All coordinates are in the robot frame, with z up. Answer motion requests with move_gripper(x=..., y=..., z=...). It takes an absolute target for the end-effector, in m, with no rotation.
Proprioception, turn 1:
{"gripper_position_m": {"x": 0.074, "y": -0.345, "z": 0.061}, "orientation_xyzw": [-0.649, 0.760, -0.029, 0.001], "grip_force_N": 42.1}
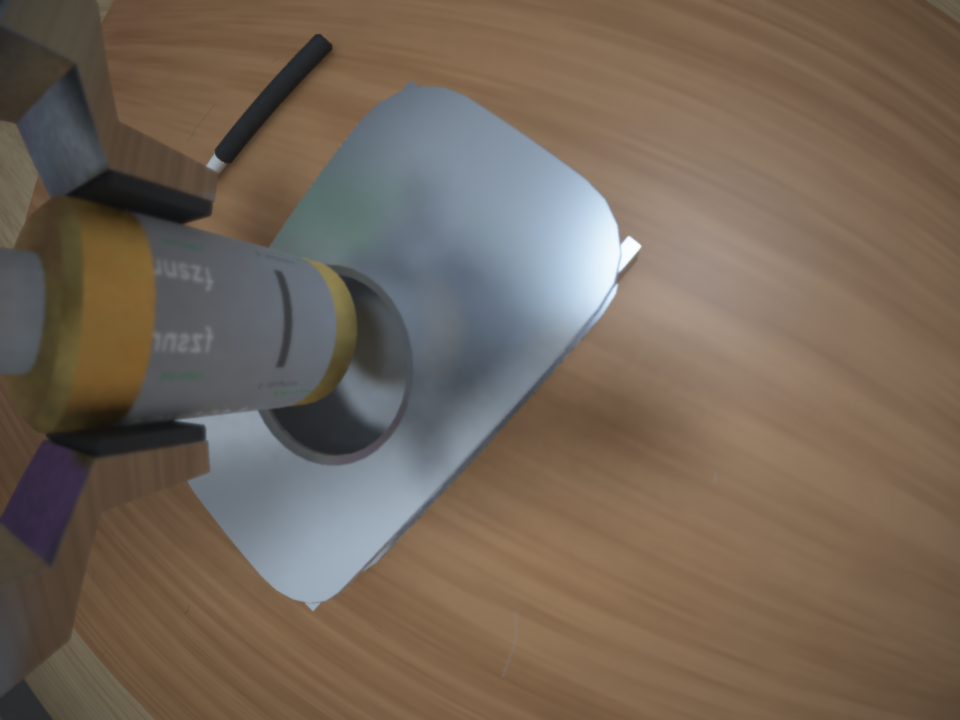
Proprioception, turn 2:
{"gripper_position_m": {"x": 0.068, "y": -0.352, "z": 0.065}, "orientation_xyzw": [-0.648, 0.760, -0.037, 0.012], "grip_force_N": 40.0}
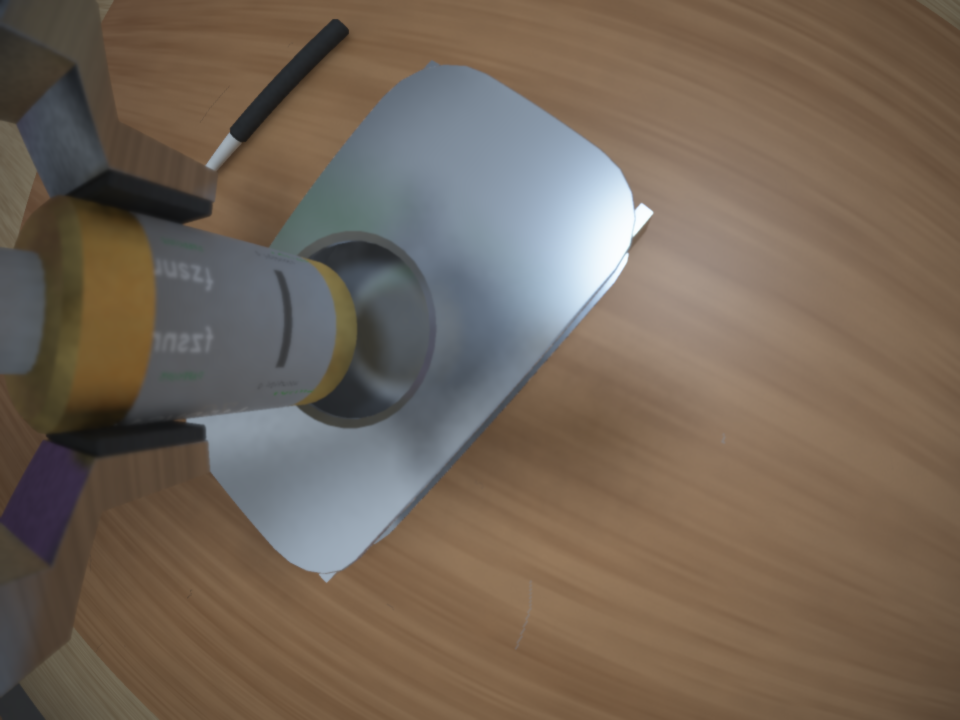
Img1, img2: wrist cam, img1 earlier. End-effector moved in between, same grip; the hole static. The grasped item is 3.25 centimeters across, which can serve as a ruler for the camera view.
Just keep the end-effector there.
move_gripper(x=0.068, y=-0.352, z=0.065)

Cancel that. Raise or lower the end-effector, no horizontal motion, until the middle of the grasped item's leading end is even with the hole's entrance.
move_gripper(x=0.068, y=-0.352, z=0.060)

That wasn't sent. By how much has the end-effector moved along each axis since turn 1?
{"x": -0.006, "y": -0.007, "z": 0.004}
